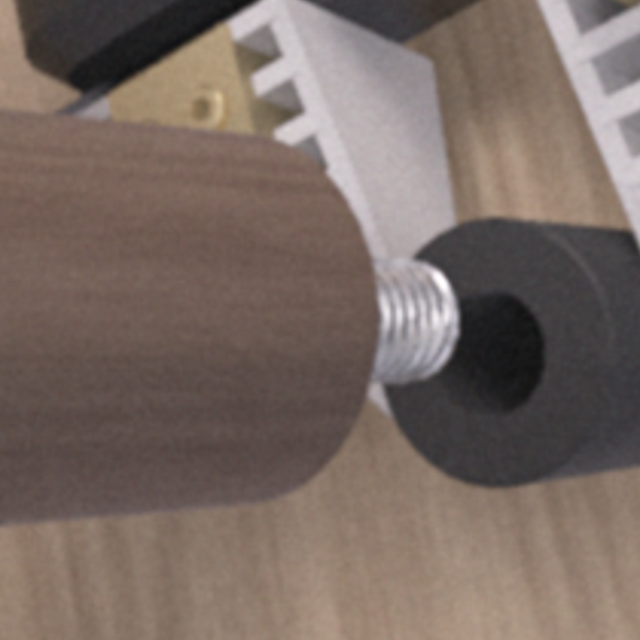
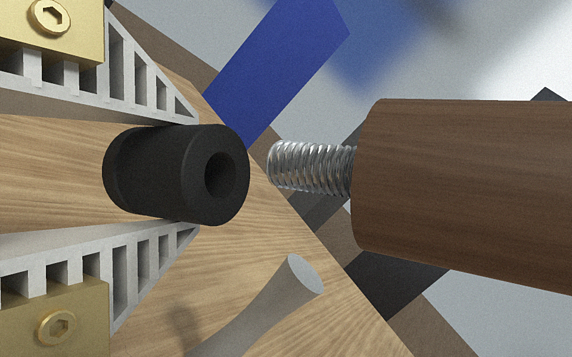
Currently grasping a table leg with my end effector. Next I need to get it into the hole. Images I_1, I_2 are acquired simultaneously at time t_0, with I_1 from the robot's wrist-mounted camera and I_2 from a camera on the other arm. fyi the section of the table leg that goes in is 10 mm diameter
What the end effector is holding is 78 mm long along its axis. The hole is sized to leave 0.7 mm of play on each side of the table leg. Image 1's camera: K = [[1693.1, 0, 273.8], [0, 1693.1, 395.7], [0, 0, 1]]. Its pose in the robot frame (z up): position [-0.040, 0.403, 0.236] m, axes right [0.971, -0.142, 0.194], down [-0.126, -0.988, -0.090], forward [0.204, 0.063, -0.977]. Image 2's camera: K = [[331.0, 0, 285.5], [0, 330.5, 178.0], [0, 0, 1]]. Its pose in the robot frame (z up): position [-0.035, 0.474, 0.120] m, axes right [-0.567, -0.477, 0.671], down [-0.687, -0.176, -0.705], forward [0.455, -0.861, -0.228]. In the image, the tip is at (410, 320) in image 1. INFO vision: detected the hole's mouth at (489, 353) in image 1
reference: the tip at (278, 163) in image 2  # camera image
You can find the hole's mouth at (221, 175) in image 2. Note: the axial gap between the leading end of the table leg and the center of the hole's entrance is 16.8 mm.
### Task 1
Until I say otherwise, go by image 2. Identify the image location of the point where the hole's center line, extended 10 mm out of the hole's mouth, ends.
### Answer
(255, 177)

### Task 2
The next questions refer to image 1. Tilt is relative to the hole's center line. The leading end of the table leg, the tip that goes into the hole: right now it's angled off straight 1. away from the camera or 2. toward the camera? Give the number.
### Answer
2

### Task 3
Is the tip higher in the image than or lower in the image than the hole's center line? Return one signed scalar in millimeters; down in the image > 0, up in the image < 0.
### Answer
-2.9

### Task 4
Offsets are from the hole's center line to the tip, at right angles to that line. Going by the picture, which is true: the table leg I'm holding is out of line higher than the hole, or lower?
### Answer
higher

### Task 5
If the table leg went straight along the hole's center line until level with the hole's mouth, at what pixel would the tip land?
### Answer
(512, 320)

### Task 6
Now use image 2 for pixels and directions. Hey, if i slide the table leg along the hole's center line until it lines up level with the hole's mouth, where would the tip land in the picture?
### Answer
(216, 161)

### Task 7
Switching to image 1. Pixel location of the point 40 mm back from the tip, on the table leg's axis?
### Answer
(29, 318)

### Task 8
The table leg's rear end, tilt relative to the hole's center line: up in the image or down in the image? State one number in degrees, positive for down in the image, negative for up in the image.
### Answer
0

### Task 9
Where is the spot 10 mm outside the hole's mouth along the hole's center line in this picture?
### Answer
(429, 355)

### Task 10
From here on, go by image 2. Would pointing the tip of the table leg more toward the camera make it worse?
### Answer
No

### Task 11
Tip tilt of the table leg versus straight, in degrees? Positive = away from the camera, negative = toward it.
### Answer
+2°
